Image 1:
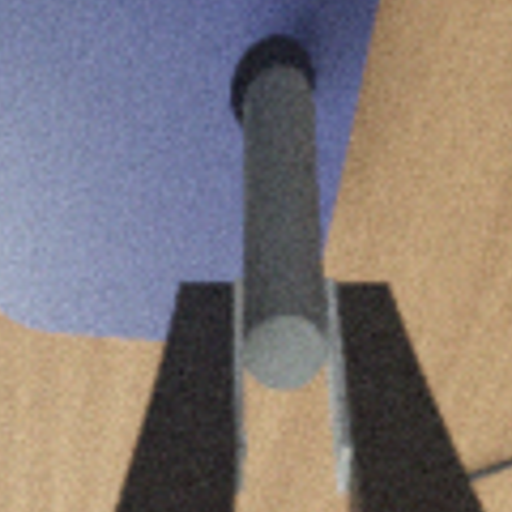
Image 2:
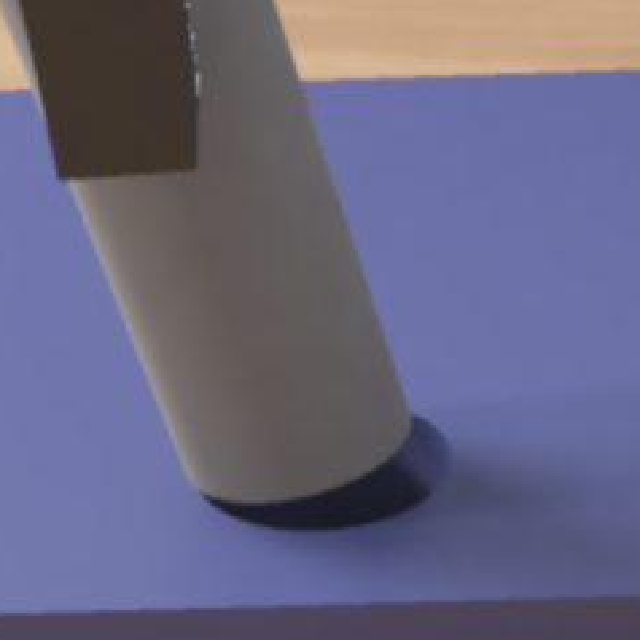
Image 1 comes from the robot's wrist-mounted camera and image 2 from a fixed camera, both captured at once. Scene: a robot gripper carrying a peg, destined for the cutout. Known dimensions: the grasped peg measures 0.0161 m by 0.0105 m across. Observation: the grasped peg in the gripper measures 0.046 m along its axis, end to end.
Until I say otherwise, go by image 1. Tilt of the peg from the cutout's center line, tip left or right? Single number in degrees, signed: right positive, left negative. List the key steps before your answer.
Tip at (278, 108)
30 mm back along its center line: (282, 259)
If it were straight, that would be at (286, 236)
The difference has a component of 4.8 px left
At about 7.67 px/mm, that's 4.8 / 7.67 = 0.6 mm
Its rear end leans asin(0.6 / 30) = 1° that way, so its tip points right
Final answer: 1

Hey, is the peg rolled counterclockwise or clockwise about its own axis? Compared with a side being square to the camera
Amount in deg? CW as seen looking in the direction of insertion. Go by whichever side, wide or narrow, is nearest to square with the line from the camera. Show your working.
Across its tip, its midline runs from (246, 107) to (311, 108)
Square to the camera, that would run from (246, 109) to (311, 106)
So it's rolled about 3° clockwise
Final answer: clockwise, 3°

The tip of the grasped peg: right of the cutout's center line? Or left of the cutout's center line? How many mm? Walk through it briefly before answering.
Tip at (278, 108), cutout at (272, 89)
Gap along the axis ≈ 2.9 mm
Pushed straight in, it lands at (278, 97)
Its miss has a component of 5.1 px right
Scale that way ≈ 6.77 px/mm
Offset = 5.1 / 6.77 = 0.8 mm
Final answer: right, 0.8 mm

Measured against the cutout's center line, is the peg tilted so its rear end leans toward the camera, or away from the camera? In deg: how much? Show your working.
If it were straight, the peg would be seen about 33° from end-on
It's seen about 41° from end-on
Its rear end leans 41 - 33 = 8° away from the camera, so its tip points toward the camera
Final answer: away, 8°

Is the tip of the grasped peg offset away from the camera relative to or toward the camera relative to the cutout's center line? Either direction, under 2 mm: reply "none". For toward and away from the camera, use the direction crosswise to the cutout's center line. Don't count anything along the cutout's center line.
none

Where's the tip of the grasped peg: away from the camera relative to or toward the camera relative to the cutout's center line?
away

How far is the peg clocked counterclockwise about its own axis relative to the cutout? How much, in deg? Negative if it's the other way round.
6

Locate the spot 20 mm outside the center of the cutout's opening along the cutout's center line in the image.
(276, 169)

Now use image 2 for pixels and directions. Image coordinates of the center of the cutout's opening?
(323, 464)

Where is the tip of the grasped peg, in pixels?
(299, 446)

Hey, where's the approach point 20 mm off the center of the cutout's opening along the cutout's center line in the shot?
(291, 253)

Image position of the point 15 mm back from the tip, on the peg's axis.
(243, 291)

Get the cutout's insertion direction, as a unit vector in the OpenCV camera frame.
[0.04, 0.79, 0.62]

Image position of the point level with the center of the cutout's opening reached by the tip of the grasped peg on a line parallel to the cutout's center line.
(304, 475)

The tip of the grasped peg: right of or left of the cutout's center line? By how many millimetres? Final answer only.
left, 1.4 mm
